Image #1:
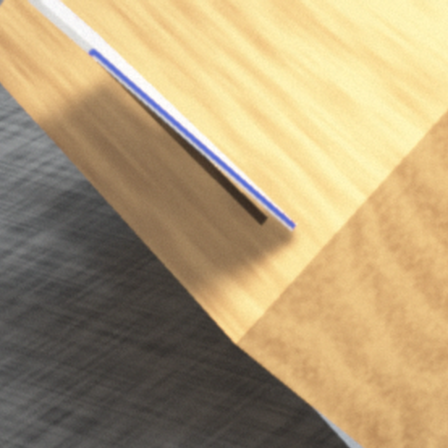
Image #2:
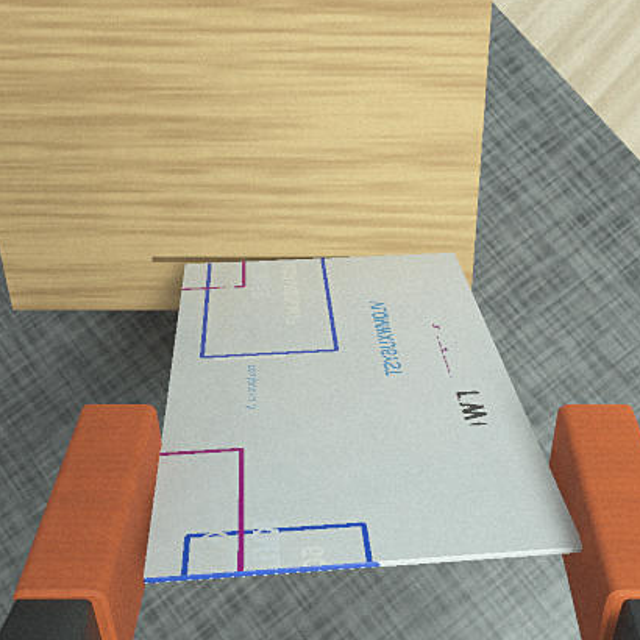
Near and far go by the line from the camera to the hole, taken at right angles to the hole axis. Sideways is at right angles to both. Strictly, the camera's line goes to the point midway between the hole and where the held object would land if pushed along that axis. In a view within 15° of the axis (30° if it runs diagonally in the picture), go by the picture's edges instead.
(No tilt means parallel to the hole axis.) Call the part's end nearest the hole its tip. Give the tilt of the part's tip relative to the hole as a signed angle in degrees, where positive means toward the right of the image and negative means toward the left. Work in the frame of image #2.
-6°
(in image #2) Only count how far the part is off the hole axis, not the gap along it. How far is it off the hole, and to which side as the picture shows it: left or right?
7 mm to the right
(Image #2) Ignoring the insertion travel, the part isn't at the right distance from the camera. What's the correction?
Move it farther from the camera.
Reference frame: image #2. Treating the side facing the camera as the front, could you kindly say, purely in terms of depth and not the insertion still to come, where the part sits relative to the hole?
In front of it
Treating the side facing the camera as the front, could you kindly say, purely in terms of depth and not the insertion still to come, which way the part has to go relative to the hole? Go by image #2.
Toward the back
